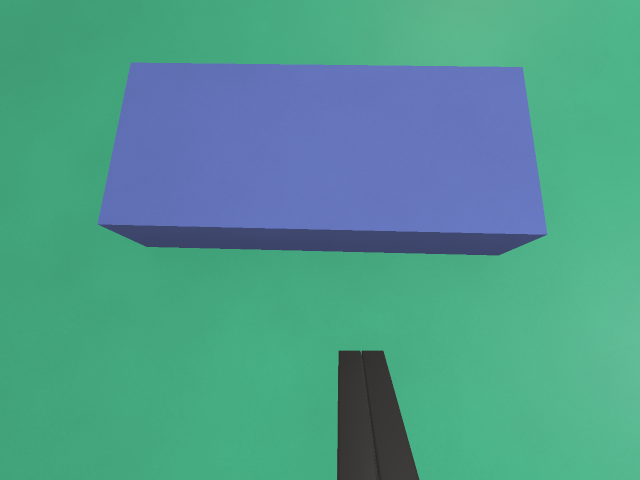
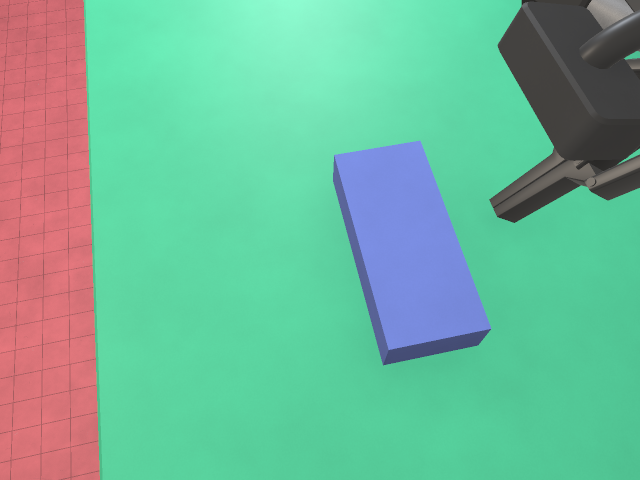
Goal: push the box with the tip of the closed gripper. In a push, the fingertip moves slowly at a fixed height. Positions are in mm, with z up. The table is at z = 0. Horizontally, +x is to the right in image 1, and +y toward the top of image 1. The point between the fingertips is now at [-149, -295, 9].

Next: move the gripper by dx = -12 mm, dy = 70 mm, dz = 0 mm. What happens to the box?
It slides along with almost no turn.
